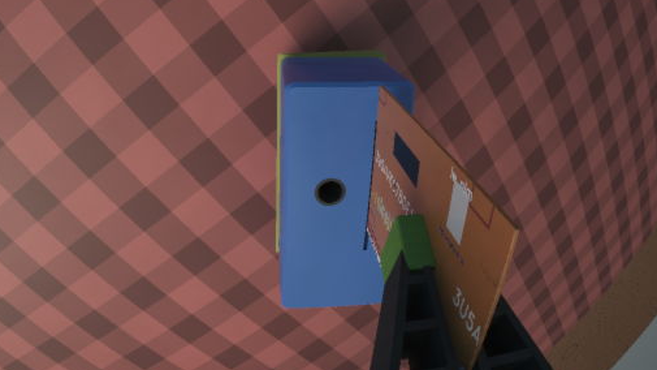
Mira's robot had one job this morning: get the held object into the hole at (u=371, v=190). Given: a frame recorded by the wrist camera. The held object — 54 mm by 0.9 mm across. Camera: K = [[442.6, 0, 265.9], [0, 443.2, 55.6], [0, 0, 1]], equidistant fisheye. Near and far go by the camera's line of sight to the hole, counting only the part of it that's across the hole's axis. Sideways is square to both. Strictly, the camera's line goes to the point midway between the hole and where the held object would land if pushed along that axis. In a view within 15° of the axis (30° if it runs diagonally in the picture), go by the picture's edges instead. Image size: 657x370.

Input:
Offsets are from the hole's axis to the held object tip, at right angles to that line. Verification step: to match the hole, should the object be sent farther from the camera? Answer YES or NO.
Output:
YES
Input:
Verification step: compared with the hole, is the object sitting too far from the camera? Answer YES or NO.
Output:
NO
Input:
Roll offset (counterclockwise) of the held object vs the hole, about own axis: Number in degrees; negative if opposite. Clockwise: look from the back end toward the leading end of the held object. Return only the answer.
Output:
0.0
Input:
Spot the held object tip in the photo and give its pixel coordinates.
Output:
[374, 162]
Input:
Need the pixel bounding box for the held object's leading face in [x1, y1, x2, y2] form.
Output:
[367, 89, 381, 226]
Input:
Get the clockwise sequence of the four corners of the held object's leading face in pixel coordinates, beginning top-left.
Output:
[379, 89], [381, 89], [369, 226], [367, 226]
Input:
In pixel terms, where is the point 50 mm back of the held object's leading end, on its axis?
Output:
[420, 246]
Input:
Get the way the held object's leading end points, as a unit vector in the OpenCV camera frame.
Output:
[0.00, -0.19, 0.98]
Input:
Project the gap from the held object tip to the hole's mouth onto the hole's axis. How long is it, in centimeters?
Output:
0.93 cm
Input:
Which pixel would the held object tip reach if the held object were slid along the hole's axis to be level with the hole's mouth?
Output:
[369, 151]
